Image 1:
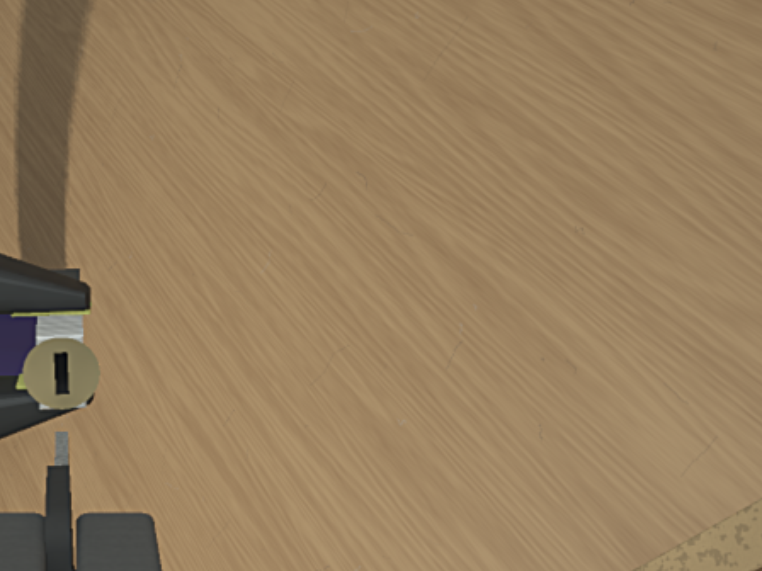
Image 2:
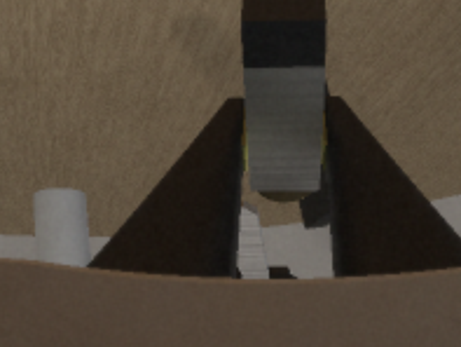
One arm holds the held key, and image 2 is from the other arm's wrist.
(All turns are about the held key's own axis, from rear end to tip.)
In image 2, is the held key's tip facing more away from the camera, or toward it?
Toward
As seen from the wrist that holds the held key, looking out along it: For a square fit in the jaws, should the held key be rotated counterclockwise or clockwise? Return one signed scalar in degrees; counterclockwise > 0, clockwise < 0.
-2.6
